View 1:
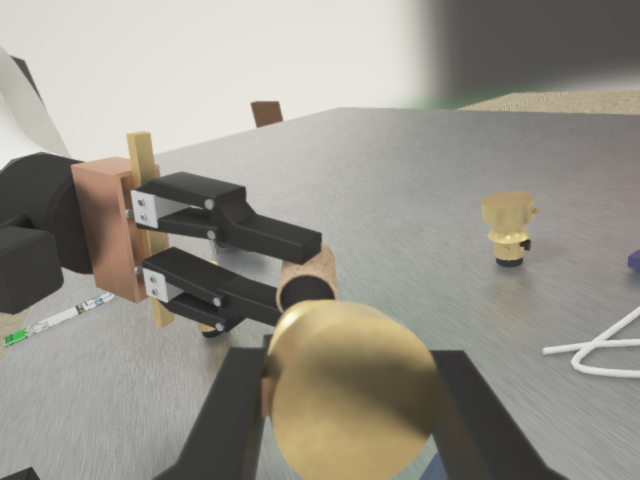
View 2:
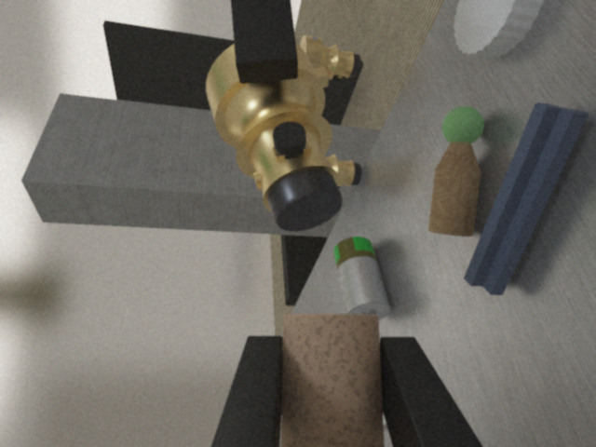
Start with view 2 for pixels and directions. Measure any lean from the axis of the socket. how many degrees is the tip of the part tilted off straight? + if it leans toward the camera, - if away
+13°

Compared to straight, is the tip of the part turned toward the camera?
Yes

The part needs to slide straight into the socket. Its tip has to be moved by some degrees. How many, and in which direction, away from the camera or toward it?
13 degrees, away from the camera.

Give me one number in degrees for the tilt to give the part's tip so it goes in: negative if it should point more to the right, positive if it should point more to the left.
+19°

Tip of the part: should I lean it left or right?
Left.

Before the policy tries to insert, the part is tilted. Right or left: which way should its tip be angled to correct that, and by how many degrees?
Left, 19 degrees

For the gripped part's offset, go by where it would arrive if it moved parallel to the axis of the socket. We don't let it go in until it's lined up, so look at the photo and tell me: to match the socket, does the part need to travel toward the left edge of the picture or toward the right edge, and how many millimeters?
Toward the right edge, 5.7 mm
